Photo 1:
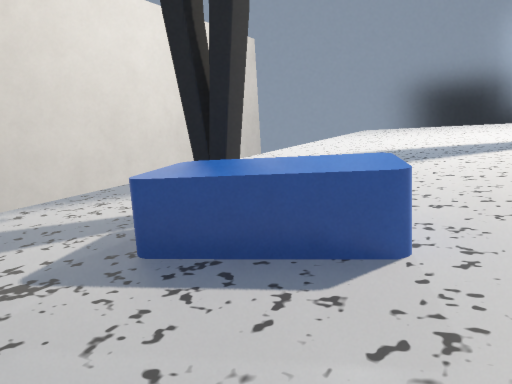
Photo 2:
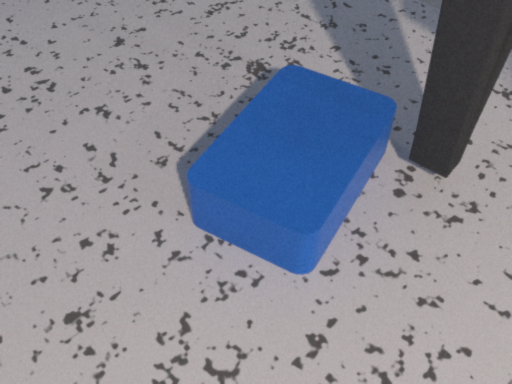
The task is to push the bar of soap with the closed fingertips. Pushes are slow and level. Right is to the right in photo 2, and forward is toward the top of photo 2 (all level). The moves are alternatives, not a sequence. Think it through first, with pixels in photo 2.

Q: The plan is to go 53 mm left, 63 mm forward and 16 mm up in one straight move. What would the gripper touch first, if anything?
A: Path of the gripper's tip: (434, 159) to (309, 46)
Height above the table: 9 mm to 25 mm
After 13 mm, a finger hits the bar of soap at (392, 115).
Answer: The bar of soap

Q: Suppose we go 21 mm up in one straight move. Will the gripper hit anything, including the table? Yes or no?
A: Path of the gripper's tip: (434, 159) to (446, 124)
Height above the table: 9 mm to 30 mm
Nothing is in the way.
Answer: No

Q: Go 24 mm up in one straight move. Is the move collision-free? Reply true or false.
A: Path of the gripper's tip: (434, 159) to (448, 119)
Height above the table: 9 mm to 33 mm
Nothing is in the way.
Answer: true

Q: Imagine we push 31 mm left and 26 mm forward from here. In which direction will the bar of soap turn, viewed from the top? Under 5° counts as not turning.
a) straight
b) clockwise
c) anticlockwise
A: Center of mass: (296, 159)
Path: (434, 159) to (358, 121)
Looking along the push, its line passes 44 mm right of the center of mass.
Pushing on the right turns it counterclockwise.
Answer: c

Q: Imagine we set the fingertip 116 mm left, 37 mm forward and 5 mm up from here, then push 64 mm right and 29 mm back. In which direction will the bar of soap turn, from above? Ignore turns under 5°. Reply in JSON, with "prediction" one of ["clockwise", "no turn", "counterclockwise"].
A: Center of mass: (296, 159)
Path: (183, 95) to (320, 138)
Looking along the push, its line passes 17 mm left of the center of mass.
Pushing on the left turns it clockwise.
Answer: {"prediction": "clockwise"}

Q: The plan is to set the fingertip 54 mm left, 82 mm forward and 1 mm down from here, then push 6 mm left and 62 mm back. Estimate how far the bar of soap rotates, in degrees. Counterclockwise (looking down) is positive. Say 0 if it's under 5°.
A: Center of mass: (296, 159)
Path: (304, 54) to (299, 130)
Looking along the push, its line passes 1 mm left of the center of mass.
That leaves almost no lever to turn it.
Answer: 0

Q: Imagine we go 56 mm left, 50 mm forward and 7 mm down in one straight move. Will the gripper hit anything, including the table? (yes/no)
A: Path of the gripper's tip: (434, 159) to (303, 99)
Height above the table: 9 mm to 2 mm
After 13 mm, a finger hits the bar of soap at (389, 117).
Answer: yes
